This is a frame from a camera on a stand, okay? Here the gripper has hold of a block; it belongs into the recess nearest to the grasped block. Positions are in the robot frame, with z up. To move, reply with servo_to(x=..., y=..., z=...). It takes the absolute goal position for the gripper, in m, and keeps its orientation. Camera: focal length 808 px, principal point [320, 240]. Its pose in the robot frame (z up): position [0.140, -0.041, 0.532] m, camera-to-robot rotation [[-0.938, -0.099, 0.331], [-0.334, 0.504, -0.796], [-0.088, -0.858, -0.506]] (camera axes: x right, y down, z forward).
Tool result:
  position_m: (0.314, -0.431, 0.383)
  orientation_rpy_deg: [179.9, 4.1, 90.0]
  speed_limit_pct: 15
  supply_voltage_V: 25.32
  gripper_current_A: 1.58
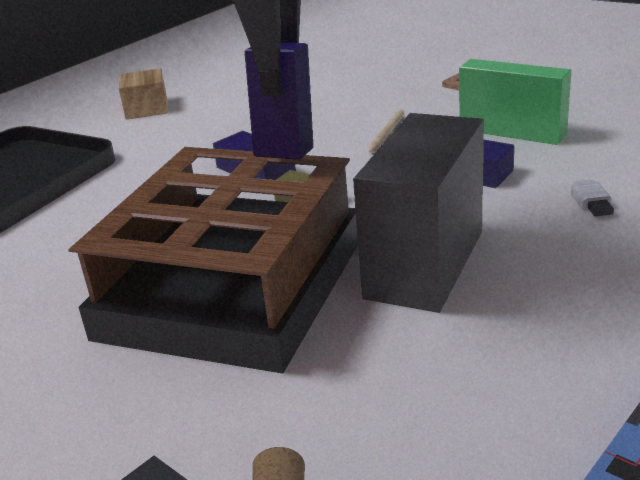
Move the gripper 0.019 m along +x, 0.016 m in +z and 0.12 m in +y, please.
servo_to(x=0.333, y=-0.311, z=0.399)

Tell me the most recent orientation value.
[179.9, 4.1, 90.0]
